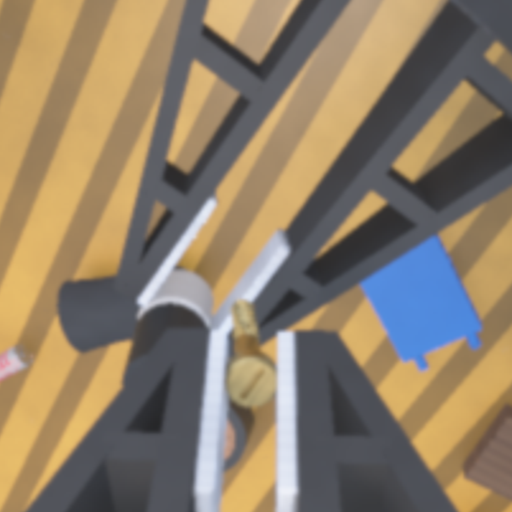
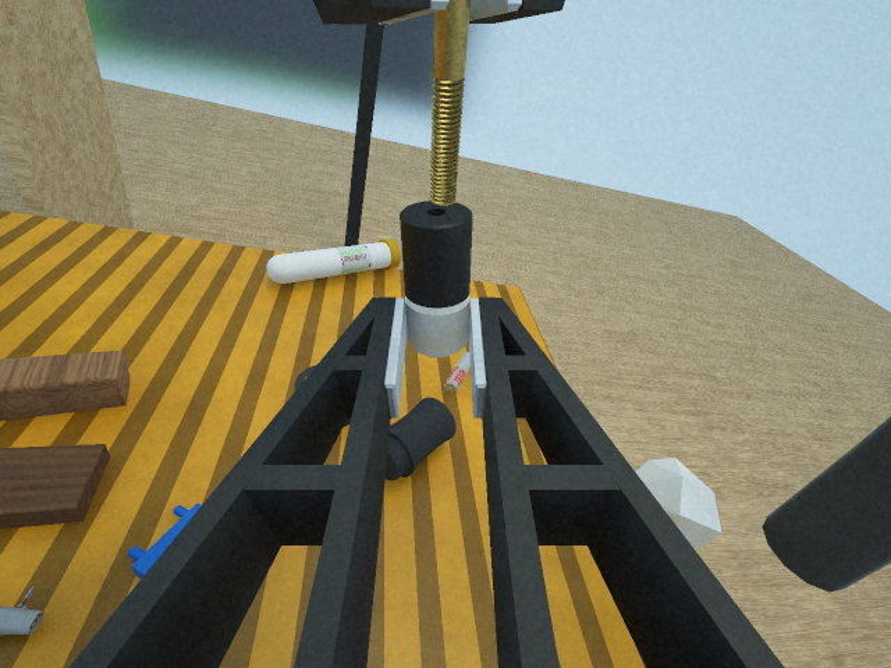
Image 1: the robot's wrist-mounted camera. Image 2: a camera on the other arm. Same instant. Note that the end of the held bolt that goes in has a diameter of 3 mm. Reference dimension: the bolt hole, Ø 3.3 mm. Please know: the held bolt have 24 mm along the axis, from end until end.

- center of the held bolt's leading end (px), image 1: (242, 309)
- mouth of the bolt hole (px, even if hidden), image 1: (161, 388)
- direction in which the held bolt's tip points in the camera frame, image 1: [-0.07, -0.44, 0.89]
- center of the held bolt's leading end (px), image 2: (442, 199)
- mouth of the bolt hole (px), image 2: (436, 212)
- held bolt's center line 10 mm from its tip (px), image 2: (447, 105)
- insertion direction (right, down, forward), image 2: [0.00, 0.80, 0.59]
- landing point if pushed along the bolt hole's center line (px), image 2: (442, 282)
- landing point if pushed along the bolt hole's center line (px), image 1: (244, 270)

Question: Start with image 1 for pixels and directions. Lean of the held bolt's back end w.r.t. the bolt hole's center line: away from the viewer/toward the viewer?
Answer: toward

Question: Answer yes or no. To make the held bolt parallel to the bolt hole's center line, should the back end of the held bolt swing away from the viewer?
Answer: yes

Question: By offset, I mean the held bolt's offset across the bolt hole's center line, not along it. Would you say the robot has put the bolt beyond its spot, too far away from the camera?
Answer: No

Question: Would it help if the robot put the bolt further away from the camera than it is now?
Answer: Yes

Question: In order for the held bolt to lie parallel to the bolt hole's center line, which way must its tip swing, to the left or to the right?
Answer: right

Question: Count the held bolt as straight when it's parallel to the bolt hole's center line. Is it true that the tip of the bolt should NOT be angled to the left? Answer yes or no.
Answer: yes
